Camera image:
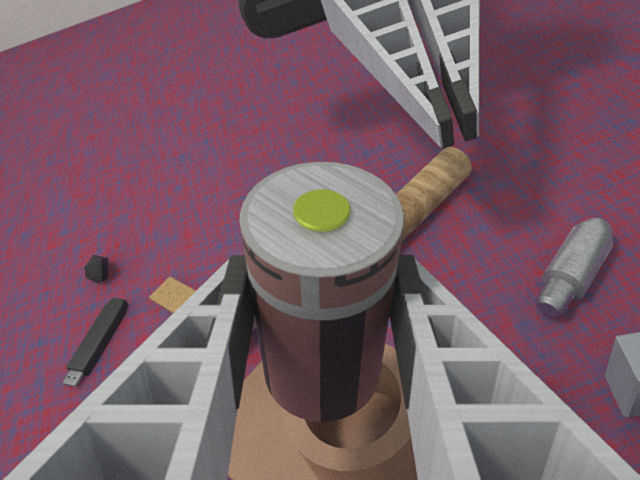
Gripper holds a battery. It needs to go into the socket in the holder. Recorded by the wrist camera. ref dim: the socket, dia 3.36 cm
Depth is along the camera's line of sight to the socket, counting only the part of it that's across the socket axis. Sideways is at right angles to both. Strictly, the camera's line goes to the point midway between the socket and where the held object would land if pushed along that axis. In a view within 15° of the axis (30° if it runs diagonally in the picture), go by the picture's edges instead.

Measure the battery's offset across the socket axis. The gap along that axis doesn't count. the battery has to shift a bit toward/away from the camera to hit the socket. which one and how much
away, 5.0 mm
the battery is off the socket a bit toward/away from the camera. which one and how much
toward, 5.0 mm
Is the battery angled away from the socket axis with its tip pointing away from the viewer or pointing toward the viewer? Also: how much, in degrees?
Away, 5.0°
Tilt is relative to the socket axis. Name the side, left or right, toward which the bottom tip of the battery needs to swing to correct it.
right
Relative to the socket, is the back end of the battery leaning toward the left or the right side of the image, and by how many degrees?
Toward the right side, 12.5 degrees
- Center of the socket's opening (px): (350, 398)
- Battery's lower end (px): (322, 366)
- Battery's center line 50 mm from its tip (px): (321, 248)
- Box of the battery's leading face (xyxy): [264, 319, 380, 422]
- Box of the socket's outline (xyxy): [302, 354, 400, 448]
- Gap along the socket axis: 3.26 cm
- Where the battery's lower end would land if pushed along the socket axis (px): (345, 416)
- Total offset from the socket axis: 0.64 cm
